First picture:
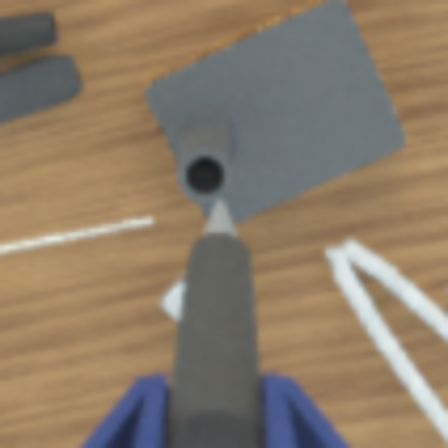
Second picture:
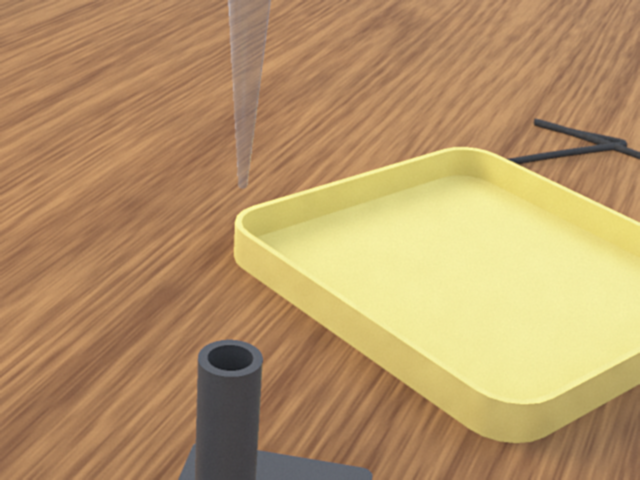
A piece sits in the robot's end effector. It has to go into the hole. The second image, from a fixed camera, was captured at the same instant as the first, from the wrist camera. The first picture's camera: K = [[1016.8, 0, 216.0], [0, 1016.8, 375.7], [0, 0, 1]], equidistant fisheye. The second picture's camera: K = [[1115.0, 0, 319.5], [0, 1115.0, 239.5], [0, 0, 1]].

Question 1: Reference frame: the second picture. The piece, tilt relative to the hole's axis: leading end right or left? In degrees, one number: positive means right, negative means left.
0

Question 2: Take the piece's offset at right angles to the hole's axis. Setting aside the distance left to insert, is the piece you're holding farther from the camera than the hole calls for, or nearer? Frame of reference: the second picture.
Farther

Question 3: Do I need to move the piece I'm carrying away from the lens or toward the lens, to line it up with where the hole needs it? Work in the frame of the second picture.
I need to move it toward the lens.
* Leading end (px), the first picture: (220, 203)
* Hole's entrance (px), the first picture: (205, 175)
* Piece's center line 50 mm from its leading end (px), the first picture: (218, 266)
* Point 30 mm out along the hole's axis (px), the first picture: (203, 200)
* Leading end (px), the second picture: (242, 186)
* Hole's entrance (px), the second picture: (230, 357)
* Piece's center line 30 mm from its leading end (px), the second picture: (247, 50)
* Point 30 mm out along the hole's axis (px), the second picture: (235, 240)
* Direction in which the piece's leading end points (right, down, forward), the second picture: [-0.07, 0.87, 0.48]
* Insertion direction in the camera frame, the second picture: [-0.07, 0.88, 0.47]
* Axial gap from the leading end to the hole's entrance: 40.9 mm
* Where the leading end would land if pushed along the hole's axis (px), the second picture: (235, 347)
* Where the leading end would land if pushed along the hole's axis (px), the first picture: (219, 169)
